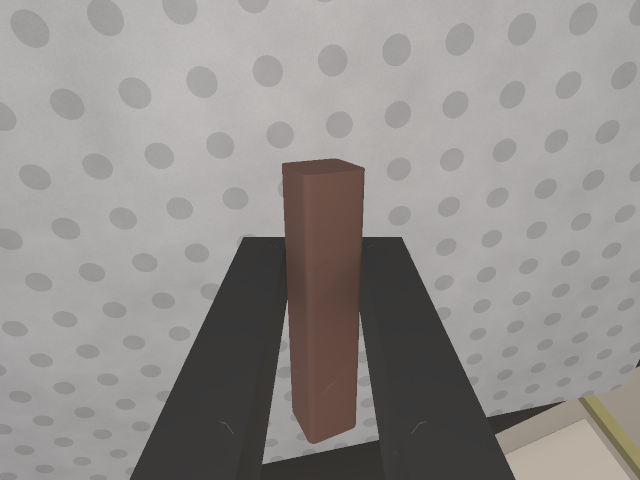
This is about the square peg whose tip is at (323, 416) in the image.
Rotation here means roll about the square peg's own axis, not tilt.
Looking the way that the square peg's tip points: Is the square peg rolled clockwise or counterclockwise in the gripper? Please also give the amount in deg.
26 degrees counterclockwise
